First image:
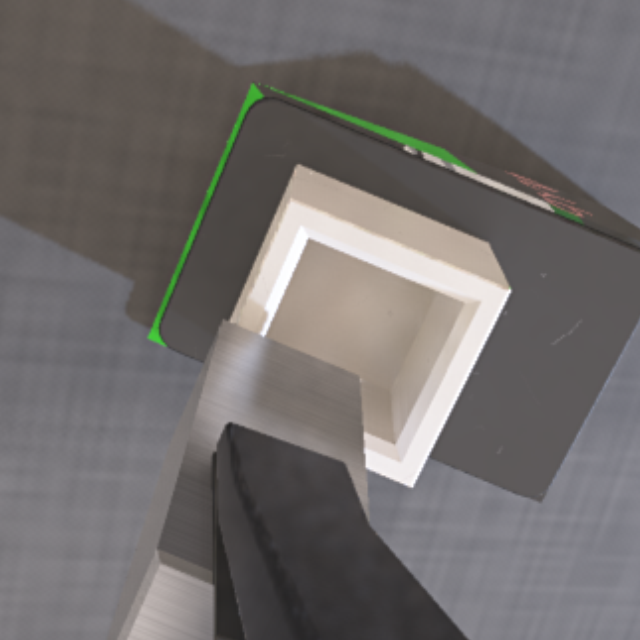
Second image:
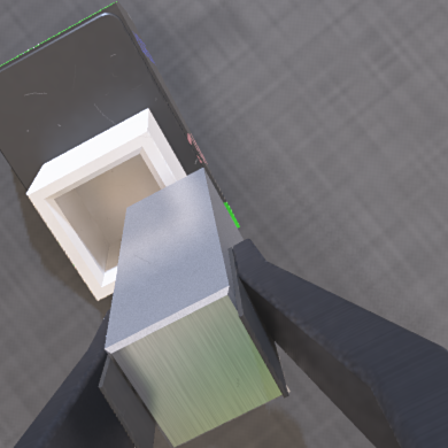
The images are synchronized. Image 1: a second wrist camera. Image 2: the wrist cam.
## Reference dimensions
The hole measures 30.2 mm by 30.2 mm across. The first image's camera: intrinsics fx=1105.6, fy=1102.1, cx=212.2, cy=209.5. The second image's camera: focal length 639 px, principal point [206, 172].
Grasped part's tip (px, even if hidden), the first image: [263, 408]
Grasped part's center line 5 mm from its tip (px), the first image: [261, 419]
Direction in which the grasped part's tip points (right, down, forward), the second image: [-0.07, -0.29, 0.96]

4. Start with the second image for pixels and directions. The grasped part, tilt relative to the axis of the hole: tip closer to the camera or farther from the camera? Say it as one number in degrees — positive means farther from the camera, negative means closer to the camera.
0
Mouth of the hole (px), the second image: [121, 219]
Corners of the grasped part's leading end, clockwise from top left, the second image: [131, 207], [201, 170], [238, 236], [169, 271]
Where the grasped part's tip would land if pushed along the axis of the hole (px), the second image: [185, 220]

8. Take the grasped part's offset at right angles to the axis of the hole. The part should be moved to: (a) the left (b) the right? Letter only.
a

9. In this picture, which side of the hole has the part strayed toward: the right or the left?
It has strayed toward the right.
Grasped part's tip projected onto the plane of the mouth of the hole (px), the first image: [264, 405]
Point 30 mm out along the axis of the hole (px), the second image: [115, 260]
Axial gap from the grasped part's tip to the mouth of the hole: 1.3 mm
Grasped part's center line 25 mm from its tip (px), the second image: [188, 255]
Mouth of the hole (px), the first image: [352, 346]
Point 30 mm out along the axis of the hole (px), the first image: [353, 415]
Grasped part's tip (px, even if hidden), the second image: [185, 222]

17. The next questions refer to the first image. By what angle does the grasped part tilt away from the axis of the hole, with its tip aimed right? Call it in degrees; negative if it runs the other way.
-1

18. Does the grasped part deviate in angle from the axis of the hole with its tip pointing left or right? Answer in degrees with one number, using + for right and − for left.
-1
